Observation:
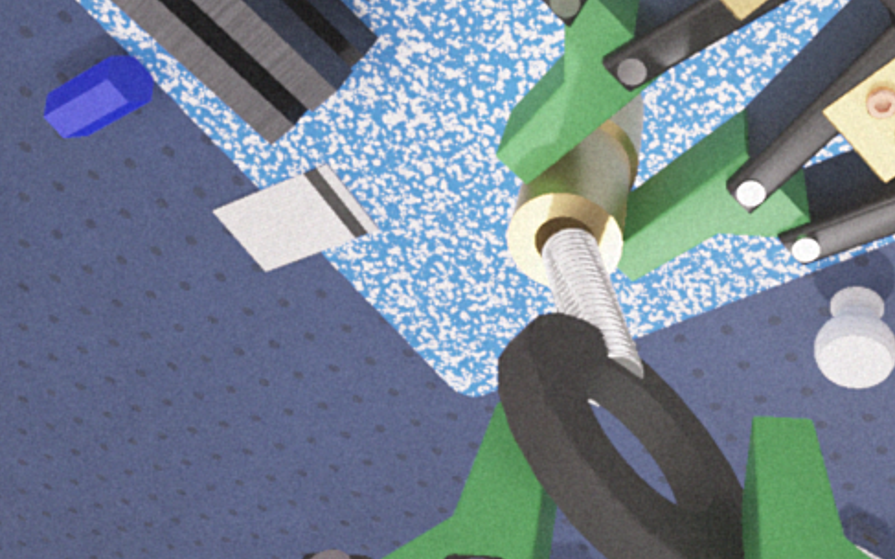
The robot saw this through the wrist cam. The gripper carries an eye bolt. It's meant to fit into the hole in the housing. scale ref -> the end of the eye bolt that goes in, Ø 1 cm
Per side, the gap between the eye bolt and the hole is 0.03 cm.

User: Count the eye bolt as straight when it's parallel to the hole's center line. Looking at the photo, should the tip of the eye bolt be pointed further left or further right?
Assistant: It should be pointed further right.
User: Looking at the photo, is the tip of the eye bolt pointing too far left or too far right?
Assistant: It's pointing too far left.
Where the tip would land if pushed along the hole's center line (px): [570, 247]
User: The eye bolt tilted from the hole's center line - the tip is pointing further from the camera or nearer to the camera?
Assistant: Further
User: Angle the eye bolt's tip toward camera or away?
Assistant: toward
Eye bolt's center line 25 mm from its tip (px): [598, 341]
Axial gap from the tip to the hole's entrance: 1 mm
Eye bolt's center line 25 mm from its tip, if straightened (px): [552, 346]
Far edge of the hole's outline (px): [559, 267]
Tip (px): [570, 252]
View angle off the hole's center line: 35°
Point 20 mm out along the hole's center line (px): [550, 314]
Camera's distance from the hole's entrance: 18.2 cm
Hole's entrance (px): [564, 242]
